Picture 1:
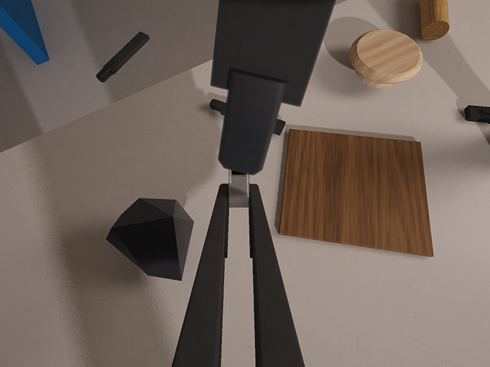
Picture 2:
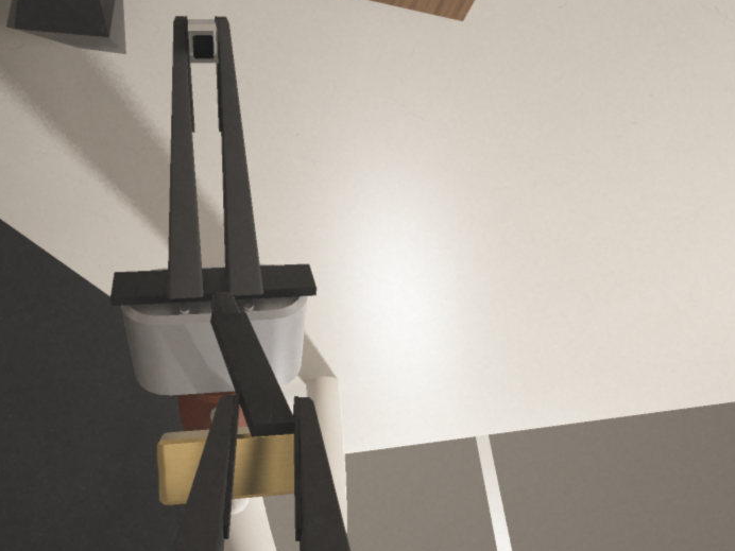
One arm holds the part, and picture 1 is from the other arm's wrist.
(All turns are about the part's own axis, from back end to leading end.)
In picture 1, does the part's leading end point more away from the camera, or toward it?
away
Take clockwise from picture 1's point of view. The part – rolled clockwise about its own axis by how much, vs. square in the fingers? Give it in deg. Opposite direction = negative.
9.8
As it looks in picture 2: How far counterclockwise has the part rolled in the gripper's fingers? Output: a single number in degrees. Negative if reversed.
-9.8
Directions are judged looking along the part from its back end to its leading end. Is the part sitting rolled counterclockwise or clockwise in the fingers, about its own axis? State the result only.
clockwise
